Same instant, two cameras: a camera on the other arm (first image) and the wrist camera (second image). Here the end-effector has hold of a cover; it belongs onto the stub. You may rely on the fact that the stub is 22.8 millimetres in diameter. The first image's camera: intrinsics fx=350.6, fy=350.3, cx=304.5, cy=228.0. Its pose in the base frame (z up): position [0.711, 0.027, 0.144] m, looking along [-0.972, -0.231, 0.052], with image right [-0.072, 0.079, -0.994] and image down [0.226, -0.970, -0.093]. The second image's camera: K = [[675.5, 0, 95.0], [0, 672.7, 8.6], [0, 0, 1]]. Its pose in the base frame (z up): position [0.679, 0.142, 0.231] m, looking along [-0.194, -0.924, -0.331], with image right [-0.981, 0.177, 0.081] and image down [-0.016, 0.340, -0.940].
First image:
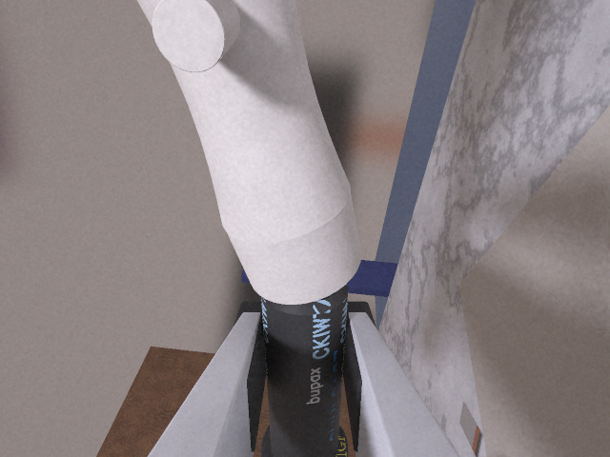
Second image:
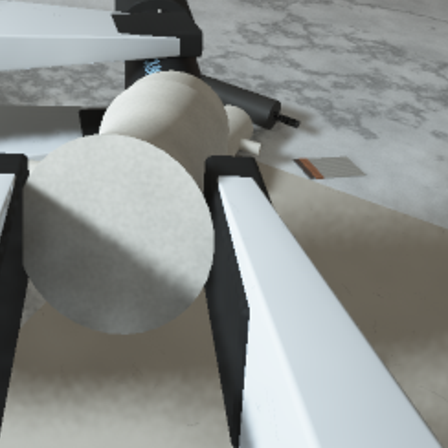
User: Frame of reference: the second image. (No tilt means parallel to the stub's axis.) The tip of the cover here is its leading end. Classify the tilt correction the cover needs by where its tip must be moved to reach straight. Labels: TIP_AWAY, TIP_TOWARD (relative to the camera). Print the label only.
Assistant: TIP_TOWARD
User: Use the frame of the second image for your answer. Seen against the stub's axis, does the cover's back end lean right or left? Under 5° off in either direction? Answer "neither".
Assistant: Left
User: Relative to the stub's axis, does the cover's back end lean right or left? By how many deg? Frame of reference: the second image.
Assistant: Left, 8°
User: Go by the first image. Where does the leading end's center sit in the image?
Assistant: [304, 260]
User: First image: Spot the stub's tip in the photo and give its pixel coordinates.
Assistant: [304, 280]
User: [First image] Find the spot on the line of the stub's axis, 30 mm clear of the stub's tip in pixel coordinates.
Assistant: [304, 167]
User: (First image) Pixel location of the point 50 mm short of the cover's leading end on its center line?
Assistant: [235, 45]
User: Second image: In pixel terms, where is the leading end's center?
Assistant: [171, 127]
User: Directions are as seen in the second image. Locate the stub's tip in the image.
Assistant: [169, 117]
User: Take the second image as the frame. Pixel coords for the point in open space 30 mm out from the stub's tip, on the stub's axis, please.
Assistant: [179, 175]
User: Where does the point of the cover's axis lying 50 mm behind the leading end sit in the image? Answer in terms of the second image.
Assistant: [139, 183]
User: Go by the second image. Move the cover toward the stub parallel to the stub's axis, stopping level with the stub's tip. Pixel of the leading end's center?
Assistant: [169, 117]
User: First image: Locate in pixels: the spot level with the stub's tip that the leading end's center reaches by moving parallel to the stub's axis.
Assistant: [304, 280]
